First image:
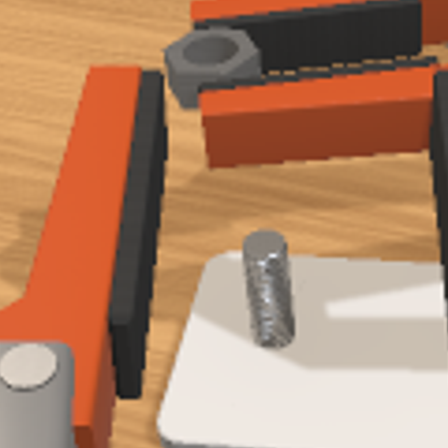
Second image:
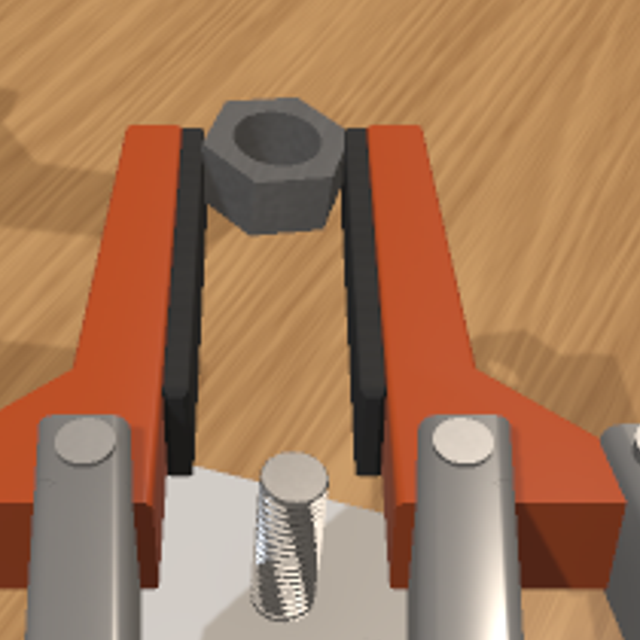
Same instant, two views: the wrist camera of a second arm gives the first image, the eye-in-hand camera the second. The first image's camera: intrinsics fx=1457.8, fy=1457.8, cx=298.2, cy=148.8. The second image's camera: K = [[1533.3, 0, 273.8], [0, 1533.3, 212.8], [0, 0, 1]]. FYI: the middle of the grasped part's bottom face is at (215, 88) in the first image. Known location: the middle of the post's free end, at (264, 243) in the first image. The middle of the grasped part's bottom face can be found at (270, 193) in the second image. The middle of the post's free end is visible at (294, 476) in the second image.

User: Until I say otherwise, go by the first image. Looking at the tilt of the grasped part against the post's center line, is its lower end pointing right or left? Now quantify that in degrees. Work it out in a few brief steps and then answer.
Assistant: Lower end at (215, 88)
10 mm back along its center line: (208, 32)
If it were straight, that would be at (208, 33)
The difference has a component of 0.1 px left
At about 6.74 px/mm, that's 0.1 / 6.74 = 0.0 mm
Its back end leans asin(0.0 / 10) = 0° that way
Final answer: 0°

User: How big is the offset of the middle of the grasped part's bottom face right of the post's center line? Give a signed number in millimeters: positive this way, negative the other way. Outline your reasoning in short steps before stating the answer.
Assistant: Lower end at (215, 88), post at (264, 243)
Gap along the axis ≈ 36.4 mm
Pushed straight on, it lands at (237, 265)
Its miss has a component of 29.2 px left
Scale that way ≈ 5.91 px/mm
Offset = 29.2 / 5.91 = 4.9 mm
Final answer: -4.9

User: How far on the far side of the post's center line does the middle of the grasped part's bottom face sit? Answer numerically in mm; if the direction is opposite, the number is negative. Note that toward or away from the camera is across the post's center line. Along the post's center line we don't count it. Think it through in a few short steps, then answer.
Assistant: The first image: lower end at (215, 88), post at (264, 243)
The second image: lower end at (270, 193), post at (294, 476)
Let g be the gap along the axis, d the offset away from the first image's camera, and s the offset to the right in the first image
s ≈ -4.9 mm
In the first image it looks 24.3 mm out along the axis: 0.76 g + 0.66 d + 0.01 s = 24.3
In the second image it looks -5.3 mm across the axis (right is positive): 1.0 d + 0.08 s = -5.3
Solving: g = 36.3 mm, d = -4.9 mm
Final answer: -4.9
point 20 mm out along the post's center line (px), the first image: (254, 150)
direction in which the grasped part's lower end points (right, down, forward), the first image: [0.07, 0.82, 0.57]
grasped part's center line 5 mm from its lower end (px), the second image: (275, 153)
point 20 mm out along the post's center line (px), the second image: (307, 349)
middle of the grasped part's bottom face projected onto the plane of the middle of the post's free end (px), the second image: (251, 441)
